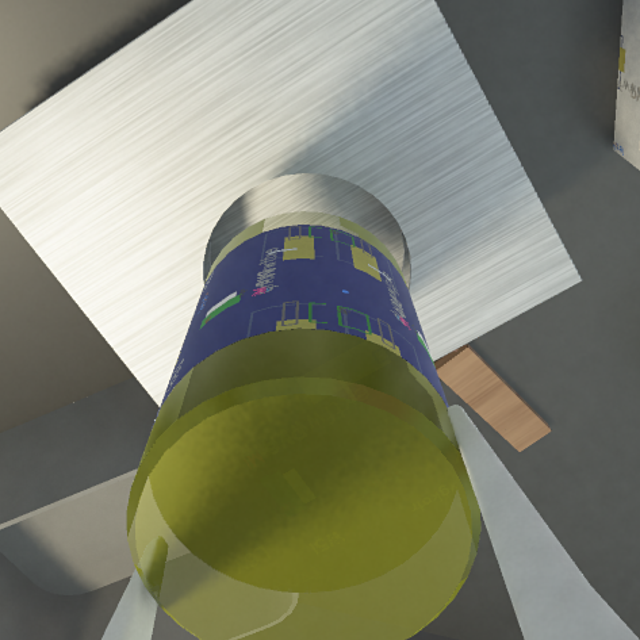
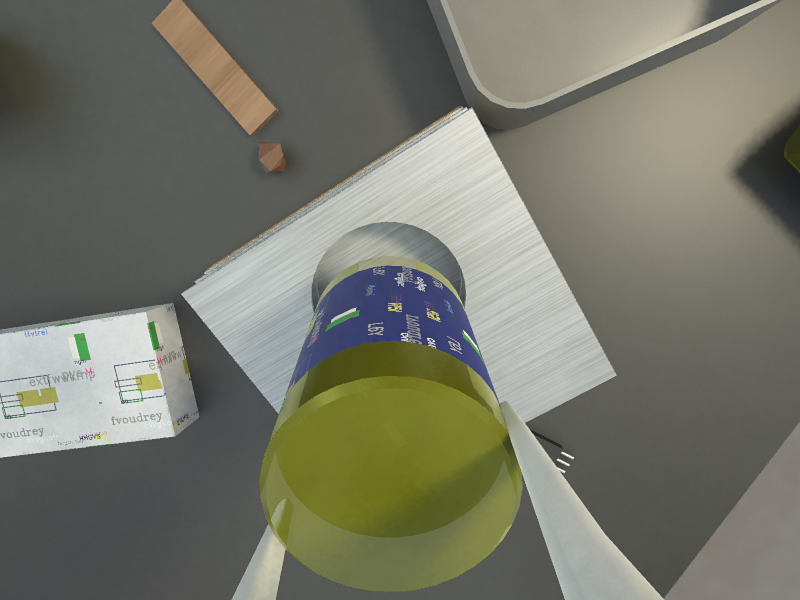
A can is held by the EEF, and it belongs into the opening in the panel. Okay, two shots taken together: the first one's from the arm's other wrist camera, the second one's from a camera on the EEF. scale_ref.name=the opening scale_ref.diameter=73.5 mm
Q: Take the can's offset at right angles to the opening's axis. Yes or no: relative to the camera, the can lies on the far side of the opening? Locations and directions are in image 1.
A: No
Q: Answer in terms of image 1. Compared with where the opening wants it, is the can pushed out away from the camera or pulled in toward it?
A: Pulled in
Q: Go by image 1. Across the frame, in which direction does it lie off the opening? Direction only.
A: left
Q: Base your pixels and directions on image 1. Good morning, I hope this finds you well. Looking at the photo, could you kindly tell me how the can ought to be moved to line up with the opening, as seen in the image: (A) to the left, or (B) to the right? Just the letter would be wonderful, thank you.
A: B
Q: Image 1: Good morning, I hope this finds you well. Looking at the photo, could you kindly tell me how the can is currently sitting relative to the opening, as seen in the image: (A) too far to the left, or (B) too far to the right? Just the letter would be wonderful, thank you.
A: A
